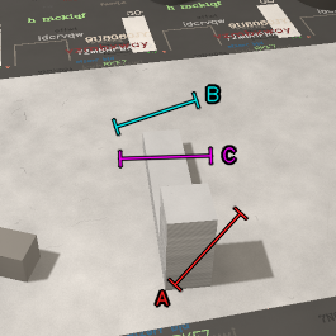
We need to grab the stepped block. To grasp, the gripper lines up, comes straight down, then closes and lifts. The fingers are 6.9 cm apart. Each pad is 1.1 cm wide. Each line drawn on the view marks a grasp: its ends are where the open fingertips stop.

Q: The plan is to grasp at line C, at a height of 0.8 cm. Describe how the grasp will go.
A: It's held firmly, and lifts cleanly.
